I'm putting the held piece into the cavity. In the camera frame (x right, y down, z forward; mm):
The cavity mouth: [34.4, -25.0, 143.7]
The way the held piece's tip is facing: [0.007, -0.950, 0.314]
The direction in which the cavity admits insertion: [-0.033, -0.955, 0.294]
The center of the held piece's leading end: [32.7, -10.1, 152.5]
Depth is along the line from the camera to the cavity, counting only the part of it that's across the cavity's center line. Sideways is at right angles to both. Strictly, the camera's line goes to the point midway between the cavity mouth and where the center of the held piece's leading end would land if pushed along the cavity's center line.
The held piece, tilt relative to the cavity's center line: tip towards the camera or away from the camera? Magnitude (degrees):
away, 2°
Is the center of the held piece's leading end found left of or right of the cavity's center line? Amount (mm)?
left, 5.2 mm
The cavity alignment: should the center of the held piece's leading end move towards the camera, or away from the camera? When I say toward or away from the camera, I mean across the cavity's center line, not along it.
towards
